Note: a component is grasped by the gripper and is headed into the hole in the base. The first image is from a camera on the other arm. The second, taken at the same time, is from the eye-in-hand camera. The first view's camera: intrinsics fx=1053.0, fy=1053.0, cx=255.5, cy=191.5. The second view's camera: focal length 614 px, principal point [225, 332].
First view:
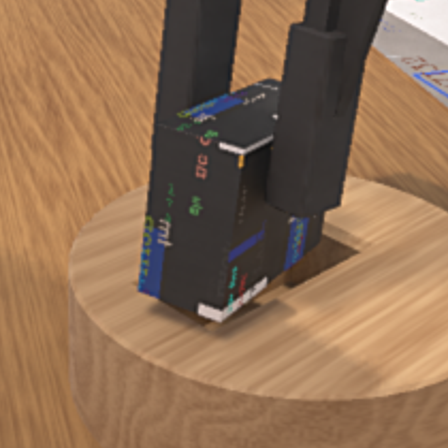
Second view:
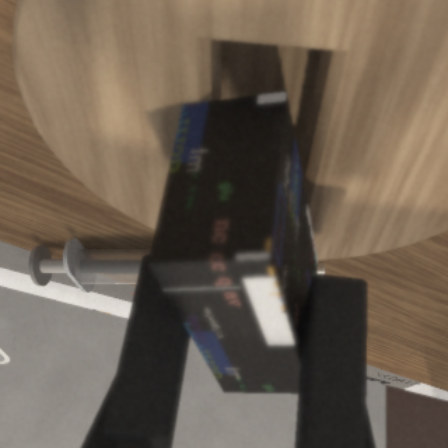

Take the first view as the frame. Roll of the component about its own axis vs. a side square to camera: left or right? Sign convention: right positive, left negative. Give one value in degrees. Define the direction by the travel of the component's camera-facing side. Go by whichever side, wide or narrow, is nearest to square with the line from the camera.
-24
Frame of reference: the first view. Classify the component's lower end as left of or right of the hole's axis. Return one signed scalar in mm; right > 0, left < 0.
-5
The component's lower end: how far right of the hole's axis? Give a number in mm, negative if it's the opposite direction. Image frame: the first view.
-5
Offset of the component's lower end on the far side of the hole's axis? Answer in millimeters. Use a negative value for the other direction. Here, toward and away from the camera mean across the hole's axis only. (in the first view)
-7
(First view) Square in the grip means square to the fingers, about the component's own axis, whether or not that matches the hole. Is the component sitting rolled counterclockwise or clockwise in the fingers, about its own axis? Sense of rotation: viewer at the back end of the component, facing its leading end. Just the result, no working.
counterclockwise
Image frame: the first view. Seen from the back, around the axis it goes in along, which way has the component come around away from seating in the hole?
Counterclockwise
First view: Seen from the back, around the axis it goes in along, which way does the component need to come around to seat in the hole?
Clockwise
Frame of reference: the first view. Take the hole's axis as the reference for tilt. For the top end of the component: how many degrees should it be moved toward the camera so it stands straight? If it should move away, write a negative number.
+5°
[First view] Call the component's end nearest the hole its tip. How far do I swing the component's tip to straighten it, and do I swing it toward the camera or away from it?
5°, away from the camera
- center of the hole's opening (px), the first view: [258, 263]
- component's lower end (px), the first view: [235, 265]
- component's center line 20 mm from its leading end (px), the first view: [248, 175]
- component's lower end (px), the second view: [259, 191]
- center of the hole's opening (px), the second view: [260, 154]
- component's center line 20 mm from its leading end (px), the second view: [249, 274]
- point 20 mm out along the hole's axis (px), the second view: [250, 245]
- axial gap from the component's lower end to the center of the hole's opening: 3 mm
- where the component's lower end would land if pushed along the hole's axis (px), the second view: [260, 180]
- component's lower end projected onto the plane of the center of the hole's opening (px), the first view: [234, 277]
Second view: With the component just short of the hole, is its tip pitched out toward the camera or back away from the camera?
Back away from the camera
